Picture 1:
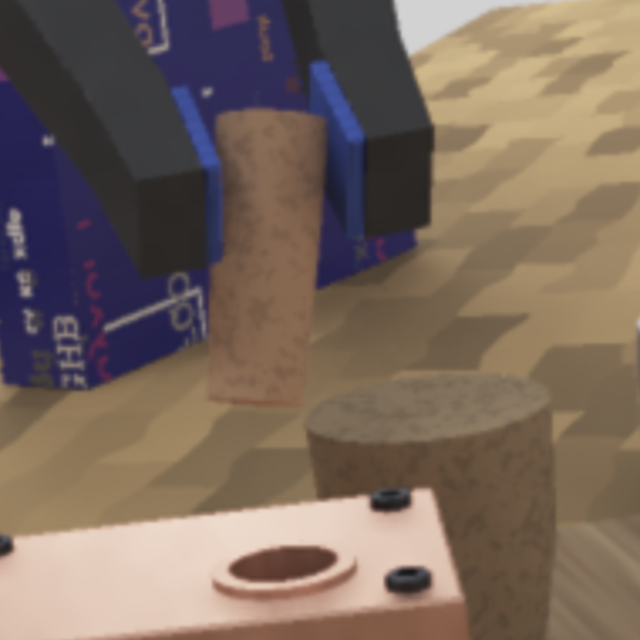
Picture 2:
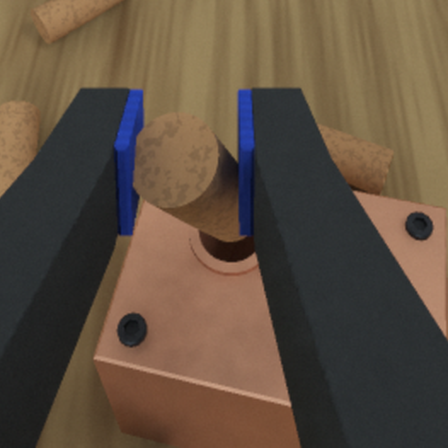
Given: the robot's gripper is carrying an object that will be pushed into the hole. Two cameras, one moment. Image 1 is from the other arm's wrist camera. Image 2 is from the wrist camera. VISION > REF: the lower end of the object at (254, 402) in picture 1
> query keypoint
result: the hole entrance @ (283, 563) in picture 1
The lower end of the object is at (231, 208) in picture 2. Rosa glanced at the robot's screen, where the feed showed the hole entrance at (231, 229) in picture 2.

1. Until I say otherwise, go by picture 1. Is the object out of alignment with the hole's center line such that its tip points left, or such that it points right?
Left

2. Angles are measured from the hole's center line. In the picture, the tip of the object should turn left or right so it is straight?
right

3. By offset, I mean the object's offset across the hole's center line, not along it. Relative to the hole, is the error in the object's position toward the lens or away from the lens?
Away from the lens

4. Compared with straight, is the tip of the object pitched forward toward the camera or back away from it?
The tip is pitched forward toward the camera.

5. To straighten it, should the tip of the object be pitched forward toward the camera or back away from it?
The tip should be pitched back away from the camera.
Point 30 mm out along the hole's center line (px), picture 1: (250, 307)
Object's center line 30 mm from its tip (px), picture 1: (271, 139)
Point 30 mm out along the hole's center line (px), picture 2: (230, 144)
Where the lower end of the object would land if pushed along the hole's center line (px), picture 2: (231, 254)
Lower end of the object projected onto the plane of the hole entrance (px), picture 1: (273, 551)

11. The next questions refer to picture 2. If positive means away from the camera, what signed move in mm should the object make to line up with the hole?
+5 mm
